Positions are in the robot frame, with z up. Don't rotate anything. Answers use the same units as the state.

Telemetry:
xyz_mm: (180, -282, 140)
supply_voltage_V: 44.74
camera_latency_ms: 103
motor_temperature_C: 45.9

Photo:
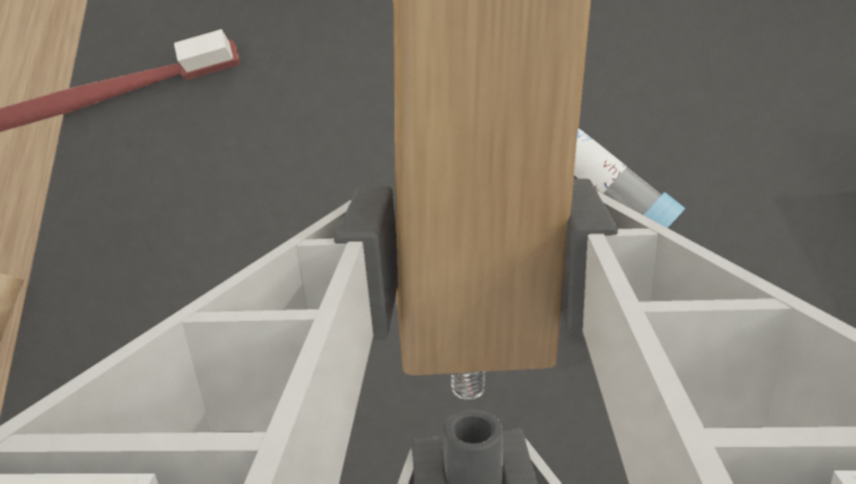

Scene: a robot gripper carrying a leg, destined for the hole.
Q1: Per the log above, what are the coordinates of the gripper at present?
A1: (180, -282, 140)
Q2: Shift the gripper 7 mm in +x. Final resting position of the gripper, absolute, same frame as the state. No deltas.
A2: (187, -282, 140)
